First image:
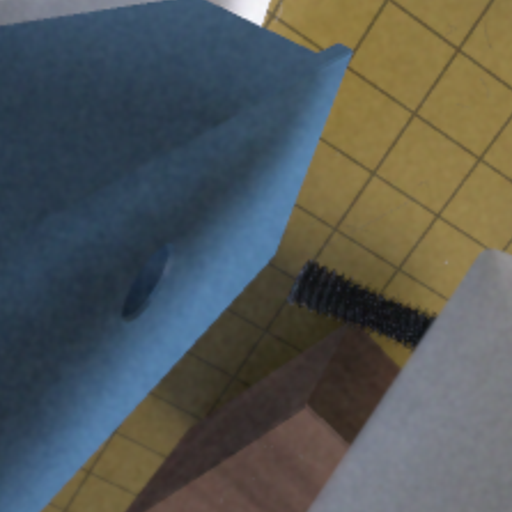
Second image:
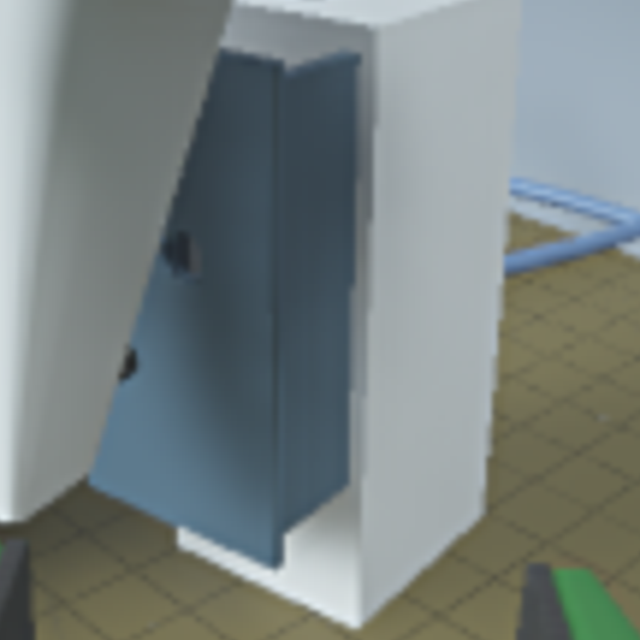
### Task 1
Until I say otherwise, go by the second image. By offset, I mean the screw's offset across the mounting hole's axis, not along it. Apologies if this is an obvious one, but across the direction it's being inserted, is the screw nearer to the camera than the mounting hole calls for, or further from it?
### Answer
further
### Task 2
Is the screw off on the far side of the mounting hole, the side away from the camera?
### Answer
Yes
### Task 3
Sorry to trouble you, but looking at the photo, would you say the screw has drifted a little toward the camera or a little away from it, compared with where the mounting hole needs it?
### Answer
away
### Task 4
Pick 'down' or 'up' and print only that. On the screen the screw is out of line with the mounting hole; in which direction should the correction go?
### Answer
up
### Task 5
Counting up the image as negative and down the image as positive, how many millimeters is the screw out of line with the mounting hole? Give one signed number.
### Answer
+9.2 mm
